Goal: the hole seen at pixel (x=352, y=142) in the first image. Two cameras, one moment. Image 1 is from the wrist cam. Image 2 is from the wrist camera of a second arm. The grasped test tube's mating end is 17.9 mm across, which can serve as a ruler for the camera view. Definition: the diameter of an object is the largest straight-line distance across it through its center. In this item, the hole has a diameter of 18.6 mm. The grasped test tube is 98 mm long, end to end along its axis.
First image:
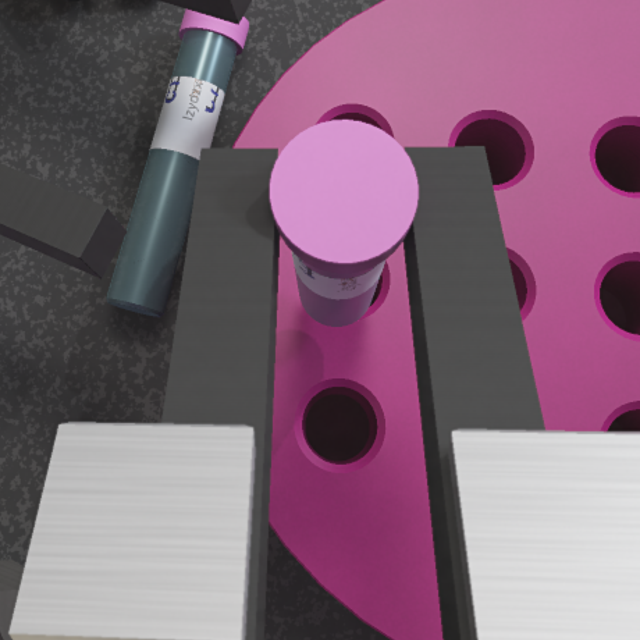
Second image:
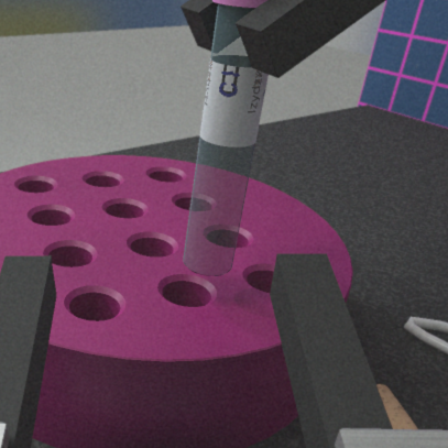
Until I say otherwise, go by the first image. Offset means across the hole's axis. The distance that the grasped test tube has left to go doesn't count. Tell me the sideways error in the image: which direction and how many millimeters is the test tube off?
Left, 5.9 mm

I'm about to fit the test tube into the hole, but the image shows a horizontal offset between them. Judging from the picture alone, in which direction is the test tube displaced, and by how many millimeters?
Left, 5.9 mm.

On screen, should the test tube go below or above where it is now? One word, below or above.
above

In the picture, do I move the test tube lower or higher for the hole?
Move it higher in the picture.
